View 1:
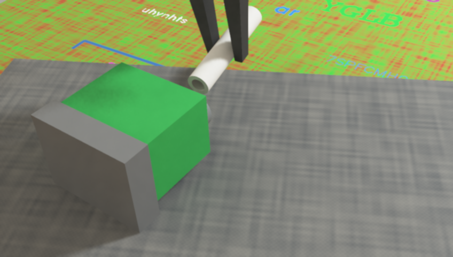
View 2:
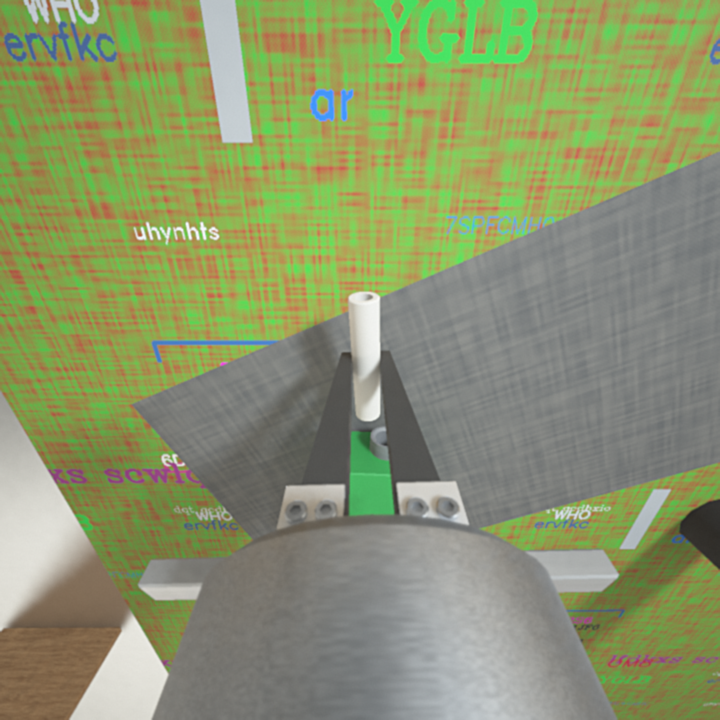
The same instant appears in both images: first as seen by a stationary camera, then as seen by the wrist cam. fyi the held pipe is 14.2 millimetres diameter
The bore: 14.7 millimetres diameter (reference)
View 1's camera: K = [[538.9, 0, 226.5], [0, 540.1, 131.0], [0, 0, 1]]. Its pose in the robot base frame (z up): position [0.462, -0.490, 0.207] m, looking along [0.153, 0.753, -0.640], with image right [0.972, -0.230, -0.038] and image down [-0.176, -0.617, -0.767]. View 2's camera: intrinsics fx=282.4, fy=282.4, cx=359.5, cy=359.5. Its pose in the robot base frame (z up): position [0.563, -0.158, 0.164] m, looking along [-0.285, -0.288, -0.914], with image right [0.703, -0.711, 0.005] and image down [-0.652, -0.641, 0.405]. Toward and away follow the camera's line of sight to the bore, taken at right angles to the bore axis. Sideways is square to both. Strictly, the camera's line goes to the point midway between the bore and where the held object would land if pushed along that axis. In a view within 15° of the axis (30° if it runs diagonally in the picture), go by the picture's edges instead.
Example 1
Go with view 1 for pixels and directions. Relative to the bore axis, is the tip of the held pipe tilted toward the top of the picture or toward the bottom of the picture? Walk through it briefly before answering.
Tip at (198, 85)
50 mm back along its center line: (237, 34)
If it were straight, that would be at (245, 47)
The difference has a component of 15.3 px toward the top of the picture
At about 1.56 px/mm, that's 15.3 / 1.56 = 9.8 mm
Its back end leans asin(9.8 / 50) = 11° that way, so its tip points toward the bottom of the picture
Answer: Down
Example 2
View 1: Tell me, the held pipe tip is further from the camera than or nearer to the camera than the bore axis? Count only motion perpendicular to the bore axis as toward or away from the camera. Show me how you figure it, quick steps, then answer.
View 1: tip at (198, 85), bore at (197, 109)
View 2: tip at (367, 412), bore at (387, 436)
Let g be the gap along the axis, d the offset away from view 1's camera, and s the offset downward in view 1
s ≈ -10.4 mm
In view 1 it looks 9.4 mm out along the axis: 0.8 g - 0.6 d - 0.01 s = 9.4
In view 2 it looks 12.0 mm out along the axis: 0.78 g + 0.38 d + 0.49 s = 12.0
Solving: g = 17.9 mm, d = 8.3 mm
Answer: Further
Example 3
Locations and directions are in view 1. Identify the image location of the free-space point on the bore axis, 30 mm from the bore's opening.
(228, 83)
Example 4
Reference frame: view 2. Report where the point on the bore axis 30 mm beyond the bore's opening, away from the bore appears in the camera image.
(392, 394)
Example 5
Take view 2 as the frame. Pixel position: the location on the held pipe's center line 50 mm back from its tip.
(365, 338)
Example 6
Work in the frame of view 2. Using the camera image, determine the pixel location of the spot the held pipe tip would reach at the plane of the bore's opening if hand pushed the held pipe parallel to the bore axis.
(365, 436)
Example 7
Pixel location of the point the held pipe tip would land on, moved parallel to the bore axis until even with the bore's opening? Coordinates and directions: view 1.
(179, 100)
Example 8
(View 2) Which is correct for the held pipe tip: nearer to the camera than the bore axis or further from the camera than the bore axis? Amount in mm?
Nearer, 2.5 mm
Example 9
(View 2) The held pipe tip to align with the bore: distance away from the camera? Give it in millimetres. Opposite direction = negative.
2.5
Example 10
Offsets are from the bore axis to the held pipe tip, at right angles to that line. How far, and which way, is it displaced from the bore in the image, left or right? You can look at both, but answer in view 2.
13.0 mm left
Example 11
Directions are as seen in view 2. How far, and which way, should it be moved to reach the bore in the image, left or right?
13.0 mm right
